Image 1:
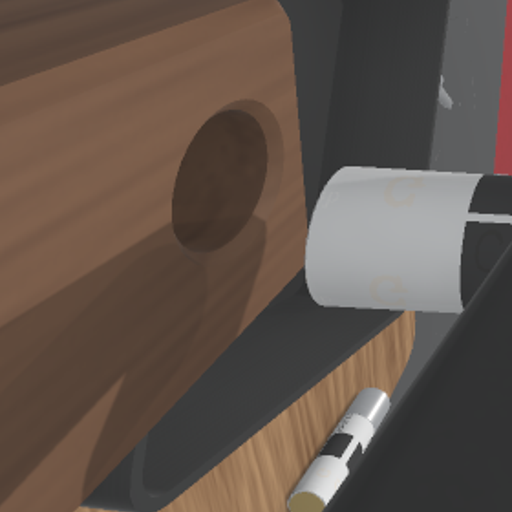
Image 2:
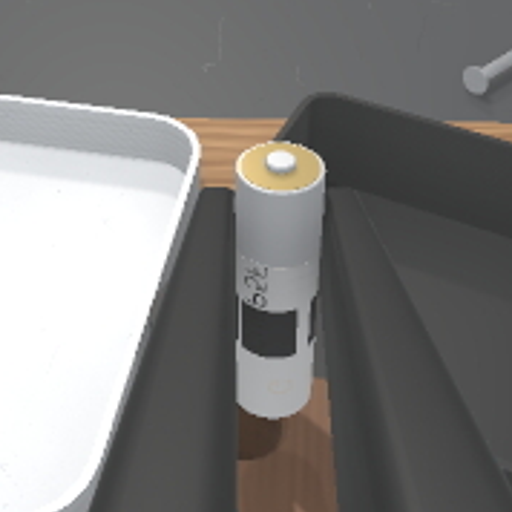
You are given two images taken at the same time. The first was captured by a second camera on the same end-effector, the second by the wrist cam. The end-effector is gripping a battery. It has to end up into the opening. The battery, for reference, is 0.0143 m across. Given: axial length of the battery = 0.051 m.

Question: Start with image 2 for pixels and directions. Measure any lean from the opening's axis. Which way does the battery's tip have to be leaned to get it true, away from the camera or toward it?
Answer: Away

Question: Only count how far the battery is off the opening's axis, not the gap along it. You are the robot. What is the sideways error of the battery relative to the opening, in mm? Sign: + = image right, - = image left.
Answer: +4.9 mm
